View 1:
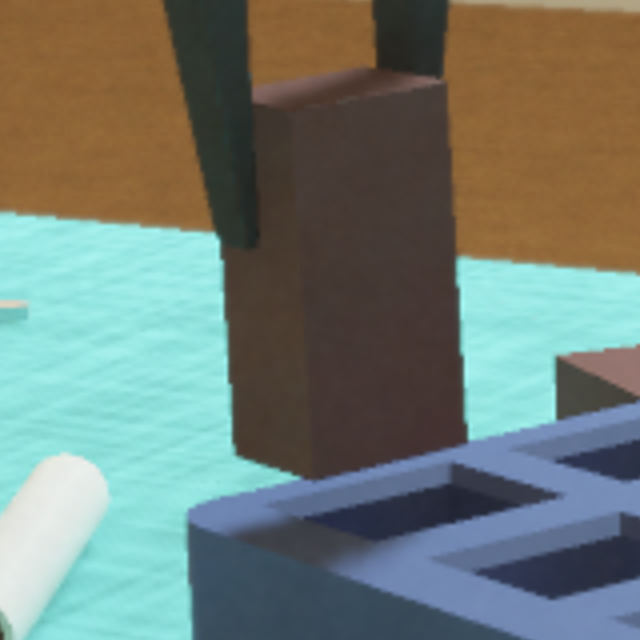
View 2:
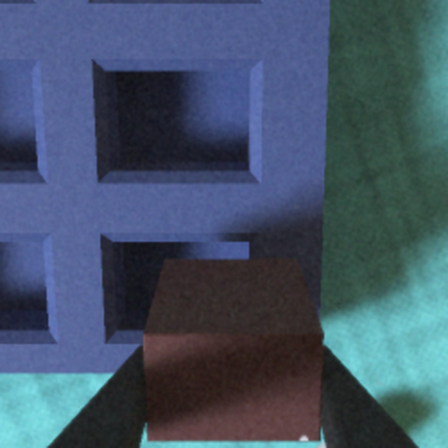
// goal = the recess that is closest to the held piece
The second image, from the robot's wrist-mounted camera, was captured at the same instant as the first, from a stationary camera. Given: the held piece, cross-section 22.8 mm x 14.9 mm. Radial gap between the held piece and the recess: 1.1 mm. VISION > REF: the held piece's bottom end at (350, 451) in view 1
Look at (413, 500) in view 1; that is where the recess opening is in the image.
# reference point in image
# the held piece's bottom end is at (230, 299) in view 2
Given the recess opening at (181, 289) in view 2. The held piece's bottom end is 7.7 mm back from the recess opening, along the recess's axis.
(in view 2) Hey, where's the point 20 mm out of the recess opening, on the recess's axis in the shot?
(174, 320)
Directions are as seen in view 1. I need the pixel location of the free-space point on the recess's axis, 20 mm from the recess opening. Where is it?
(405, 335)
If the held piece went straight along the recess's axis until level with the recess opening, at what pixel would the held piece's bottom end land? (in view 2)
(230, 288)
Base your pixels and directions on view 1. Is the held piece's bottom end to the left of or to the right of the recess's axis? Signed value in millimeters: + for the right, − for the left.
-7.0
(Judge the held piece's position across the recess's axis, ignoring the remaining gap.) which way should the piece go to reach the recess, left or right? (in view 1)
right
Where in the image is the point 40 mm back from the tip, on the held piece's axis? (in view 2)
(233, 379)
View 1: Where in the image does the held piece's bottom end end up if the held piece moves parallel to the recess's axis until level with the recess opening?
(354, 514)
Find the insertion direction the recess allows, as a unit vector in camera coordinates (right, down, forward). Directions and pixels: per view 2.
[0.00, -0.31, 0.95]
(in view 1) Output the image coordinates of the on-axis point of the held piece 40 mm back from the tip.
(330, 118)
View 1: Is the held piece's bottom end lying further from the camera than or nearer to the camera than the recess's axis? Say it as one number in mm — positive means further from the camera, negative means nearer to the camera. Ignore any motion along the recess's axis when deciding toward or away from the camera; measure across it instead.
-5.8
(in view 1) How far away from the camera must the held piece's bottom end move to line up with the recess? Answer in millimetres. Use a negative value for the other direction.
5.8
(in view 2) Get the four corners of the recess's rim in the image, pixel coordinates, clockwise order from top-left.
(111, 243), (249, 243), (249, 334), (115, 334)
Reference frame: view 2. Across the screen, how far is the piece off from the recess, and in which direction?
9.1 mm to the right
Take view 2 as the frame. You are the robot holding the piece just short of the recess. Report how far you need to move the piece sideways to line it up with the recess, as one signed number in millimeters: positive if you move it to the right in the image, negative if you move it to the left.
-9.1 mm
